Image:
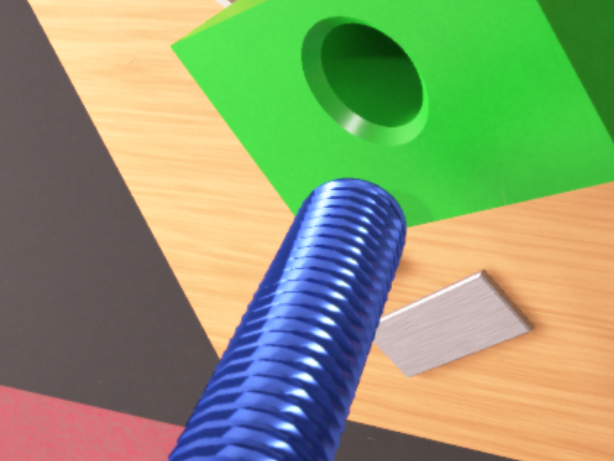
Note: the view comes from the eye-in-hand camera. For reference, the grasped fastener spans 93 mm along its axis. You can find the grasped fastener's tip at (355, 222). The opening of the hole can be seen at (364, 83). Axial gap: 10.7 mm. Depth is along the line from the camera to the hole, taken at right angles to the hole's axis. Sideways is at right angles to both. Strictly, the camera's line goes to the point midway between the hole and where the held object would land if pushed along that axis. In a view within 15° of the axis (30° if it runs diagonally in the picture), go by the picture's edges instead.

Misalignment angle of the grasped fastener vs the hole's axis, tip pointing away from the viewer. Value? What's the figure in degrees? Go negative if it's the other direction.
+22

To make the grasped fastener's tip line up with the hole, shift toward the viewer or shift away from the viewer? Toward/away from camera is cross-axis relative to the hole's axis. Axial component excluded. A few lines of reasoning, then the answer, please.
Tip at (355, 222), hole at (364, 83)
Gap along the axis ≈ 10.7 mm
Pushed straight in, it lands at (393, 181)
Its miss has a component of 49.6 px away from the viewer
Scale that way ≈ 4.41 px/mm
Offset = 49.6 / 4.41 = 11.2 mm
Answer: Toward
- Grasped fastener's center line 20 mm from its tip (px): (322, 300)
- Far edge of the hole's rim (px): (337, 112)
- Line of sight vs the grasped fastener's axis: 33°
